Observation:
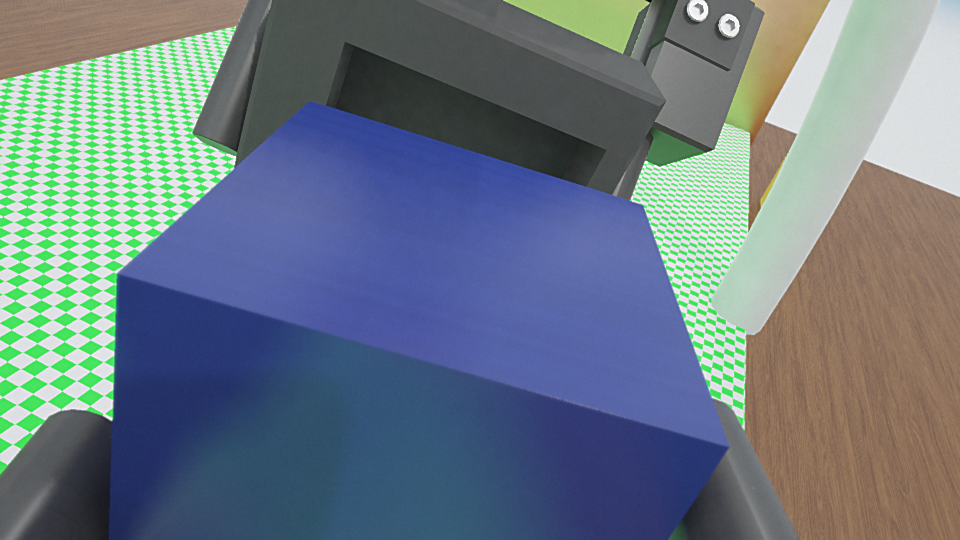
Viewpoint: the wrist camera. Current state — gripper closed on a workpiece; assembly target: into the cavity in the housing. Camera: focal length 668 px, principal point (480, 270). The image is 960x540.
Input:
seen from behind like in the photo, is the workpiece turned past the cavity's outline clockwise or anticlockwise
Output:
anticlockwise

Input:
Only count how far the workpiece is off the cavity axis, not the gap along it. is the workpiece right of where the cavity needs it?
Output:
yes

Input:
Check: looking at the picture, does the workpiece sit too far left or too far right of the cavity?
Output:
Too far right

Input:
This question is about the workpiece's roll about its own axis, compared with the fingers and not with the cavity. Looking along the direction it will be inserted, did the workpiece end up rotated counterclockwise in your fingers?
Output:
No

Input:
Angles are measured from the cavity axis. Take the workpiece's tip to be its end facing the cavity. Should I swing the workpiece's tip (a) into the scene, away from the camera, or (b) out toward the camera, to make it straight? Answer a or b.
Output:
b

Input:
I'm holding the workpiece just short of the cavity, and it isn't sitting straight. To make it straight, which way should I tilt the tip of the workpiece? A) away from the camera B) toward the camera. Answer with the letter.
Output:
B

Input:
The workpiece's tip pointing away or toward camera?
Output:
away

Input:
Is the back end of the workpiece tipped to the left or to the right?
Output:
left

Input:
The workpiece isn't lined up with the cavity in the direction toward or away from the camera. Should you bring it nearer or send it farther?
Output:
Farther

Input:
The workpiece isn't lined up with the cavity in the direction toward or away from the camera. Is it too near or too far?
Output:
Too near
